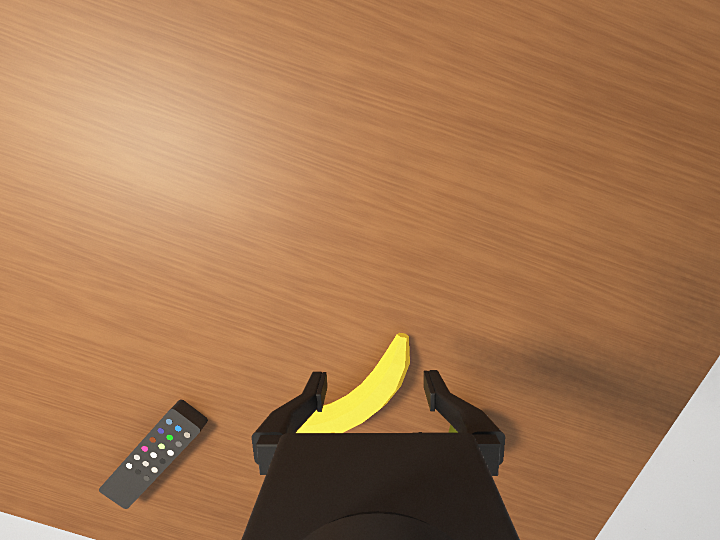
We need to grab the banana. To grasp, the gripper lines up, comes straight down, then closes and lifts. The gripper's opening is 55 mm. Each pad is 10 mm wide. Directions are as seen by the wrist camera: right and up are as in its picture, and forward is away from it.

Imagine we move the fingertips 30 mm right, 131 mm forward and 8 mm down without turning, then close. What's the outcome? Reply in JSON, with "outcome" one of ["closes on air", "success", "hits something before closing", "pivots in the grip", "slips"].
{"outcome": "slips"}

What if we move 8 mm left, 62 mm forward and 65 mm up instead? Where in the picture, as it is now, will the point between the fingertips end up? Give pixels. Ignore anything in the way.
(360, 266)

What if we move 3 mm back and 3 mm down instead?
(375, 385)

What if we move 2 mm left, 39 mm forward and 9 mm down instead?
(369, 372)

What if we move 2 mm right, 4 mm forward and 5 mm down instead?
(378, 385)

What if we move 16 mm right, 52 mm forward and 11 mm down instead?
(393, 369)

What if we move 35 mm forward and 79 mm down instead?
(372, 475)

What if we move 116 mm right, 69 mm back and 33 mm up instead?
(716, 354)

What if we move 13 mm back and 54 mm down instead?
(376, 489)
